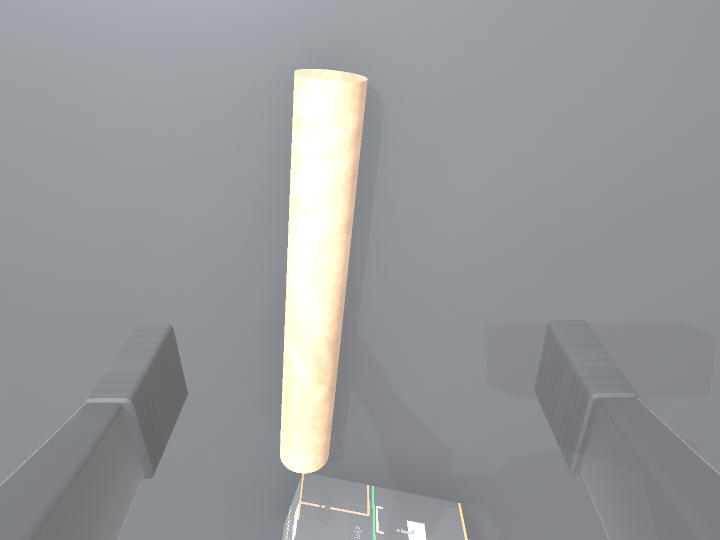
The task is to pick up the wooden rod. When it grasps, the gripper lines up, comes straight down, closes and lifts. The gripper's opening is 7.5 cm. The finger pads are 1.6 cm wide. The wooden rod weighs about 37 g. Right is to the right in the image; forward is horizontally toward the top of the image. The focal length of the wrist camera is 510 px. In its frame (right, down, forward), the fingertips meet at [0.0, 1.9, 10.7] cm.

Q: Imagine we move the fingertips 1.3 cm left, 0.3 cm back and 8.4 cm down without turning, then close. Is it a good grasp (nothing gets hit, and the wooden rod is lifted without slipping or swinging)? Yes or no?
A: Yes
